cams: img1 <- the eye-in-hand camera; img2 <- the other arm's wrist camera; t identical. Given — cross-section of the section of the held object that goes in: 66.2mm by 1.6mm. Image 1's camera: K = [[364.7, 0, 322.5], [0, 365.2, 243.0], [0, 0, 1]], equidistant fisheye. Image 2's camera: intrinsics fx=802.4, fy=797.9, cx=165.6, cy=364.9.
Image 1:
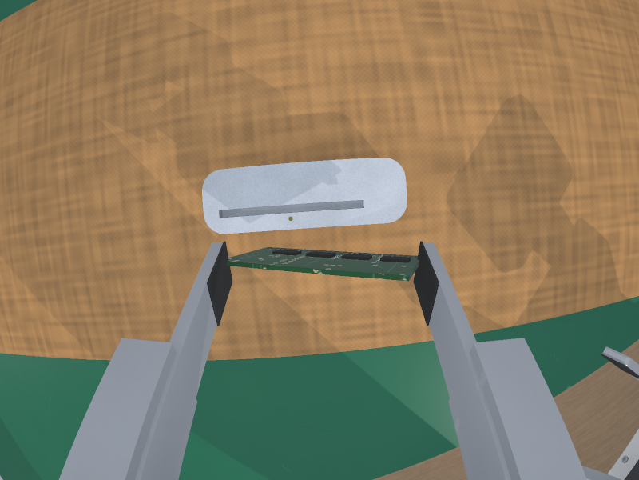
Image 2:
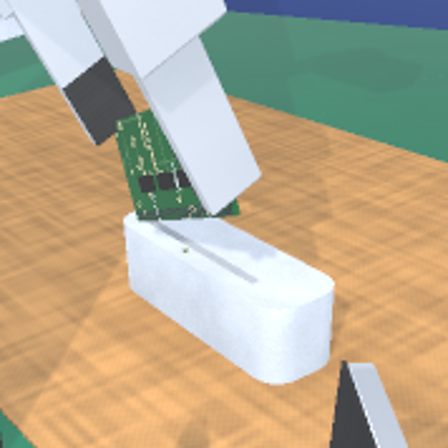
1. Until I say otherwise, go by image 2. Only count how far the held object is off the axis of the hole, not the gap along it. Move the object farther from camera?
Yes

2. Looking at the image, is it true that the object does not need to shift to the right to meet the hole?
No

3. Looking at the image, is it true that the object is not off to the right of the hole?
Yes

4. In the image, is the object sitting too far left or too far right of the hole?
Left

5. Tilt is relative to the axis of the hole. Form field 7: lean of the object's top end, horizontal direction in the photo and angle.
Left, 11°

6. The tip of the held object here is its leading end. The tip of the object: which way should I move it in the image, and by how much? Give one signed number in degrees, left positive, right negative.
11°

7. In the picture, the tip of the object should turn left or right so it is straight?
left

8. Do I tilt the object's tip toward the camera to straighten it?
No.

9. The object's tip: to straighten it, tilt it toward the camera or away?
Away, by 18°.

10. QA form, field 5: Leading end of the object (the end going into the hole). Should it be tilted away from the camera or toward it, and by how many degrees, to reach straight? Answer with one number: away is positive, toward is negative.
18°
